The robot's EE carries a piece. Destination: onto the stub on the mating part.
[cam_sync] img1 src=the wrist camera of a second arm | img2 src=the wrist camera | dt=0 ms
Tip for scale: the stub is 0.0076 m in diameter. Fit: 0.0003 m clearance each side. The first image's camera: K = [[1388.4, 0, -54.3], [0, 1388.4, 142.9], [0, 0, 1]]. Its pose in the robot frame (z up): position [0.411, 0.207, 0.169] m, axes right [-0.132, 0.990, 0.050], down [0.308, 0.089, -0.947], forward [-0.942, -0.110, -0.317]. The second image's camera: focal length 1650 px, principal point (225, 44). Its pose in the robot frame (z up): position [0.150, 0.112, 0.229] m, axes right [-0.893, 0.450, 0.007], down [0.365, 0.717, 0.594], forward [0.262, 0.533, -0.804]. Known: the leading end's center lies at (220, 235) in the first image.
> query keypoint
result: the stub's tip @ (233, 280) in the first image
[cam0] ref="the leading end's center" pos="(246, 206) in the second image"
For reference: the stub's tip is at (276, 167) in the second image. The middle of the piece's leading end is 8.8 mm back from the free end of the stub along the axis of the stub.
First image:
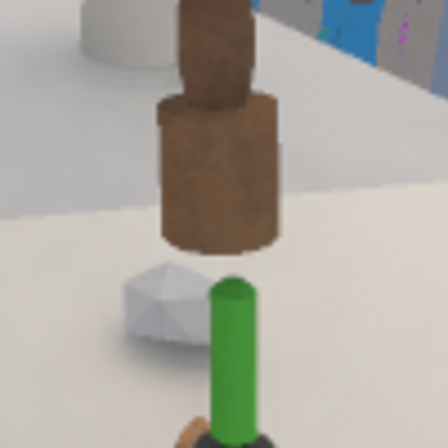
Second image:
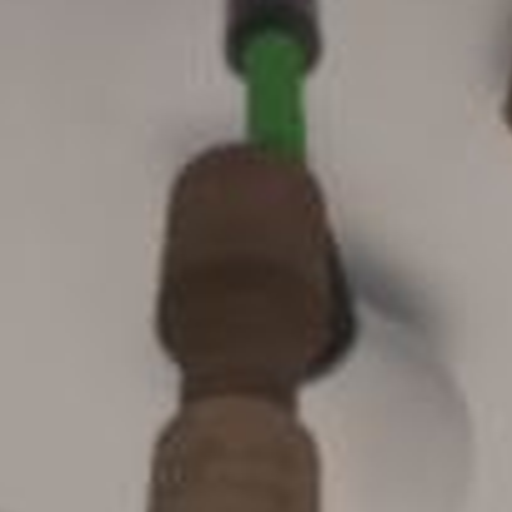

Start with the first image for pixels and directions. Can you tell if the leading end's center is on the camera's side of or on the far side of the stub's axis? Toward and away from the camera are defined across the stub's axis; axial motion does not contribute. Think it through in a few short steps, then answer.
The first image: leading end at (220, 235), stub at (233, 280)
The second image: leading end at (246, 206), stub at (276, 167)
Let g be the gap along the axis, d the offset away from the first image's camera, and s the offset to the right in the first image
s ≈ -1.9 mm
In the first image it looks 7.0 mm out along the axis: 0.93 g + 0.36 d = 7.0
In the second image it looks -3.6 mm across the axis (right is positive): 0.93 d + 0.36 s = -3.6
Solving: g = 8.7 mm, d = -3.1 mm
So: Camera's side
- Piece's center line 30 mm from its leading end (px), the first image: (215, 49)
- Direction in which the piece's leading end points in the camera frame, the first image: [0.08, 0.96, 0.28]
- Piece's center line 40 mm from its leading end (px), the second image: (236, 448)
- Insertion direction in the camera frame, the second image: [0.01, -0.49, 0.87]
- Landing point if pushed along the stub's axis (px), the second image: (246, 164)
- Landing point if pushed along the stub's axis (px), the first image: (221, 287)
